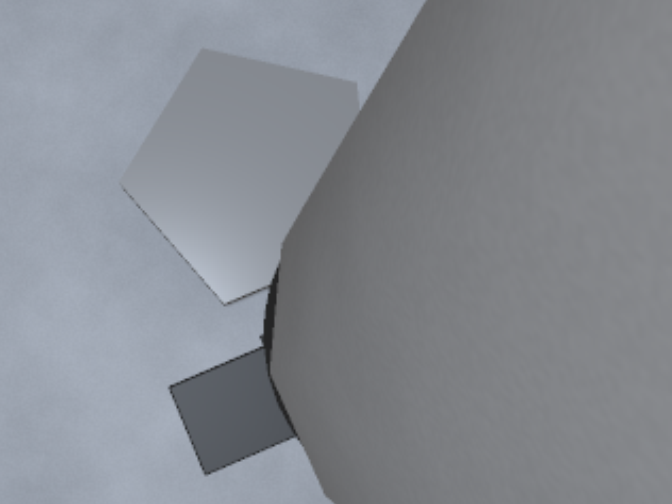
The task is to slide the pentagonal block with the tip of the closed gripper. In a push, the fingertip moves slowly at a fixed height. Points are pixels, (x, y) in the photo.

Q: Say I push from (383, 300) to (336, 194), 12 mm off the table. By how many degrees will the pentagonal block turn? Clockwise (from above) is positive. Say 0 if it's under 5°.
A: -14
